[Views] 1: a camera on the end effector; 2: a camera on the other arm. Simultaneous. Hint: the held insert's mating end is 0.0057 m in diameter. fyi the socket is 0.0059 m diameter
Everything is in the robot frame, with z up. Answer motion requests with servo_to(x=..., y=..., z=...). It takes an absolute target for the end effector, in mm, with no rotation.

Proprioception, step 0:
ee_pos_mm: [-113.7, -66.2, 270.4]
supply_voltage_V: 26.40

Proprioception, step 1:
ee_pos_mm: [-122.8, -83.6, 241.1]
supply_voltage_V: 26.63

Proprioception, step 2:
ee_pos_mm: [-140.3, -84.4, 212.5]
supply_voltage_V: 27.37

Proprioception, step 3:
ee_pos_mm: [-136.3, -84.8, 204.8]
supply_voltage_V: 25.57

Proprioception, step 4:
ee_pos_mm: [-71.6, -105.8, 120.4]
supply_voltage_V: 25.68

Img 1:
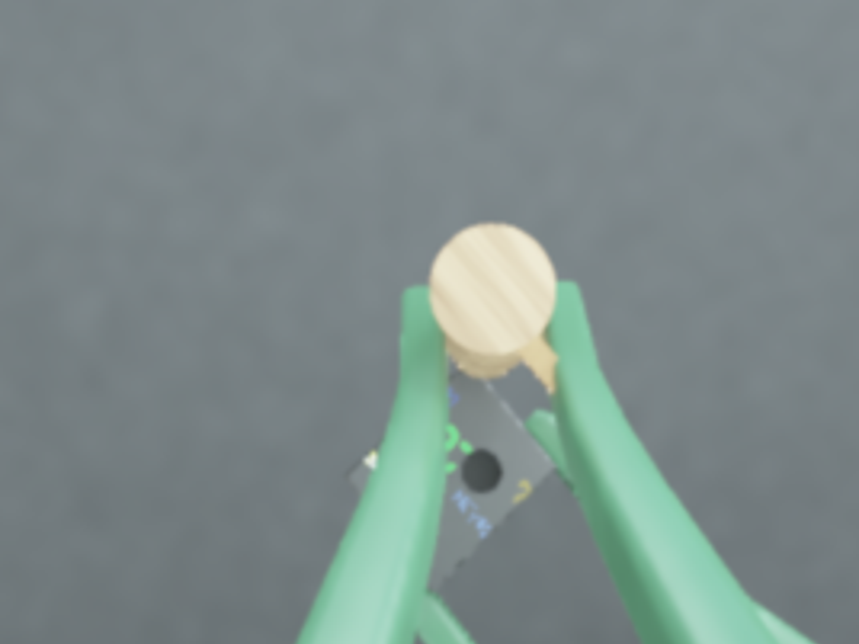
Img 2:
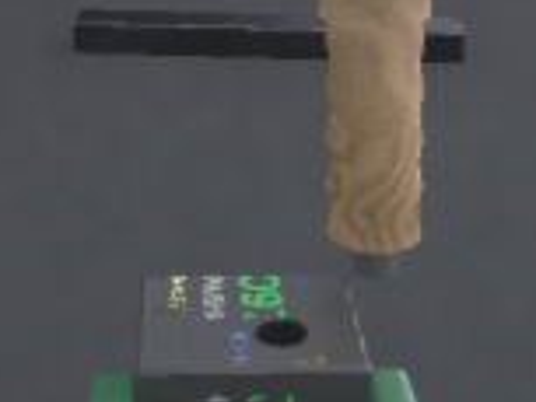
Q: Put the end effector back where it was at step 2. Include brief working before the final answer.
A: Now at [-71.6, -105.8, 120.4]
Move by [-68.7, 21.4, 92.1]
x: -71.6 - 68.7 = -140.3
y: -105.8 + 21.4 = -84.4
z: 120.4 + 92.1 = 212.5
Answer: servo_to(x=-140.3, y=-84.4, z=212.5)
